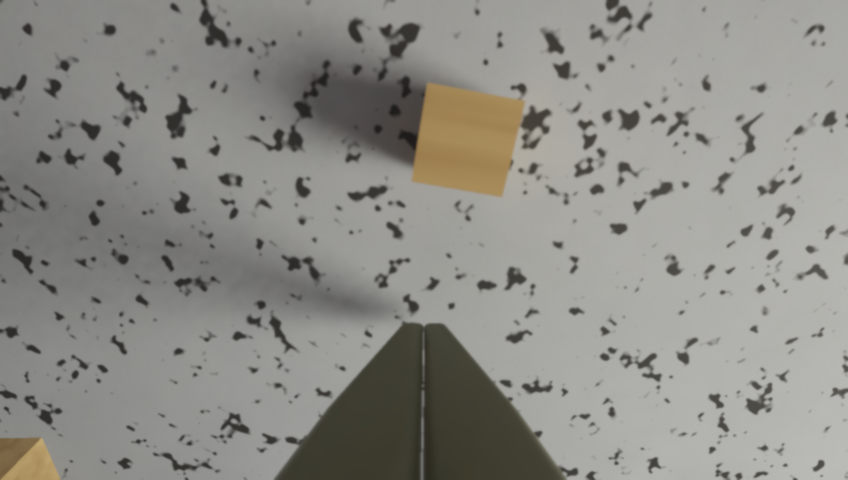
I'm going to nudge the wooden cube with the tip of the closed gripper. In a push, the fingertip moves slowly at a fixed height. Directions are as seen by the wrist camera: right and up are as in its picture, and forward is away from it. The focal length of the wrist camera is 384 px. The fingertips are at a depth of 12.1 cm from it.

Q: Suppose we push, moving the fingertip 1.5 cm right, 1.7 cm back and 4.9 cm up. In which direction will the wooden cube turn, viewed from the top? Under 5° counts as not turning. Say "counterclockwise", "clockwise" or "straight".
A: counterclockwise

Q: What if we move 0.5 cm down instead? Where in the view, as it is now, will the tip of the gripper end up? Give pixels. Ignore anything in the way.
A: (423, 346)
